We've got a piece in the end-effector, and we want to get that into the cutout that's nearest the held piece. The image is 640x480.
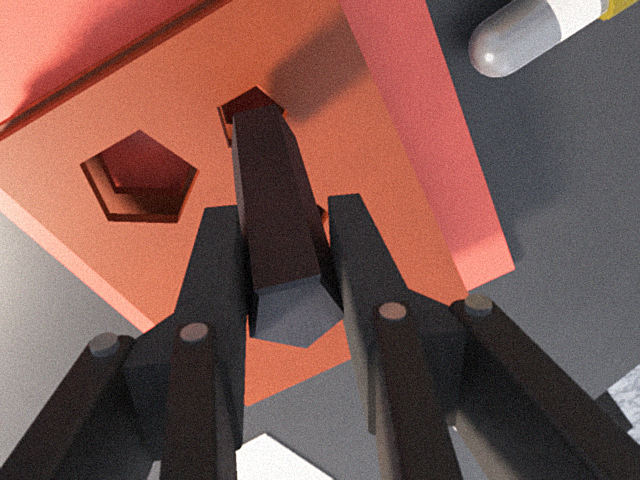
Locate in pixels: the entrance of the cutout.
(253,121)
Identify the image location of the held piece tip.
(260,133)
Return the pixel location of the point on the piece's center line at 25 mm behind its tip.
(267,167)
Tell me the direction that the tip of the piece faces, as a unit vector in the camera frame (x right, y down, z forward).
[-0.17, -0.61, 0.77]
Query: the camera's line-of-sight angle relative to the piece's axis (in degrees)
27
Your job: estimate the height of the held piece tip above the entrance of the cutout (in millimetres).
9.0
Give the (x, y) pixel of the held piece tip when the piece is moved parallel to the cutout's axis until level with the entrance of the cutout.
(258,122)
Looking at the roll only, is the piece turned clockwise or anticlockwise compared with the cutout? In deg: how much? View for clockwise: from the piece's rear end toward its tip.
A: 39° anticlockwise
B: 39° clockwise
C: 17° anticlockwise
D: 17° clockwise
D
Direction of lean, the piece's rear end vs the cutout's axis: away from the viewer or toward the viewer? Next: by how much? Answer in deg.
0°
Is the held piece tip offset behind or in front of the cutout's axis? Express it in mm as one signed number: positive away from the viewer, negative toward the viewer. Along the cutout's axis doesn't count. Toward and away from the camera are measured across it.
1.0
